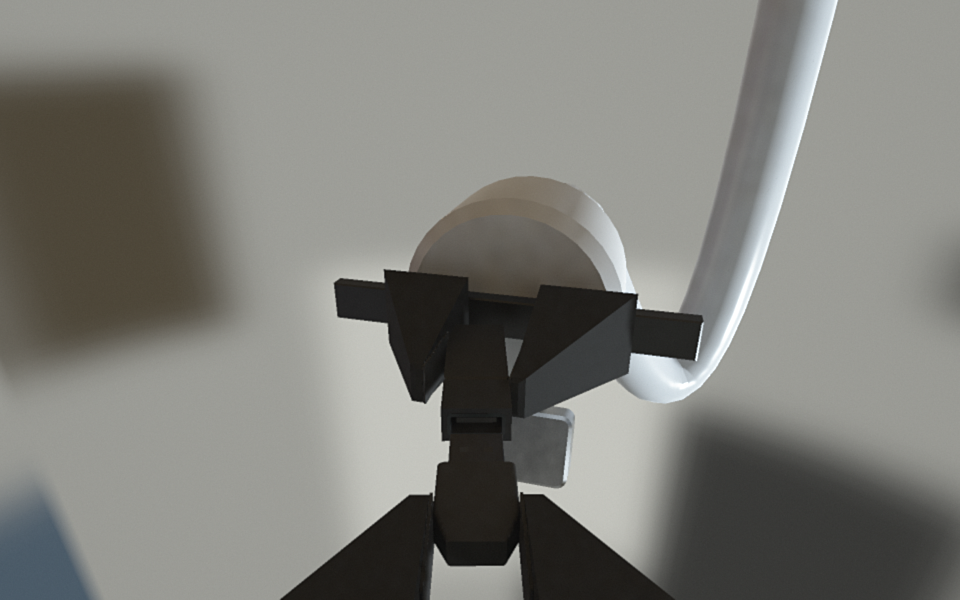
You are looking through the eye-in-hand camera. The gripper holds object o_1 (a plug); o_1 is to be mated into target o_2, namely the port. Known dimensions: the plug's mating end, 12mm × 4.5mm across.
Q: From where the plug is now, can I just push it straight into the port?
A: Yes. It's lined up and straight, so guide it straight in.
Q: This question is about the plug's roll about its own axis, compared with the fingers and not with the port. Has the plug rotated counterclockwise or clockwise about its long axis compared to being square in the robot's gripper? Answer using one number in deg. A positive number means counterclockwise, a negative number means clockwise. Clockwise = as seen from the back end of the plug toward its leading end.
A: 0
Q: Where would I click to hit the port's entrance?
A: (476, 425)
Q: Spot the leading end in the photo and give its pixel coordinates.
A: (476, 441)
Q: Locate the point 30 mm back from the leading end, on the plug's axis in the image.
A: (476, 547)
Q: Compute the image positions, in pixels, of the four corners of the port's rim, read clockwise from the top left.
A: (450, 416), (502, 416), (501, 433), (450, 433)
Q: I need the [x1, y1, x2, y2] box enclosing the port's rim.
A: [450, 416, 502, 433]
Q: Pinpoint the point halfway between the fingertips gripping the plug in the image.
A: (476, 515)
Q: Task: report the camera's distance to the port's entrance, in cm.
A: 13.6 cm
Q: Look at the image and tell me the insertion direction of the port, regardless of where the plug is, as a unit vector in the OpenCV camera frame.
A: [-0.01, -0.40, 0.92]
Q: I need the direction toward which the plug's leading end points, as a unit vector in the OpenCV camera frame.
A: [-0.01, -0.40, 0.92]
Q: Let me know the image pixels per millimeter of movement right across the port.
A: 4.2
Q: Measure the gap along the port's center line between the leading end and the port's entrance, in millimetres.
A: 6.1 mm
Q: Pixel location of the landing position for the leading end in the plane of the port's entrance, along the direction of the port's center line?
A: (476, 425)
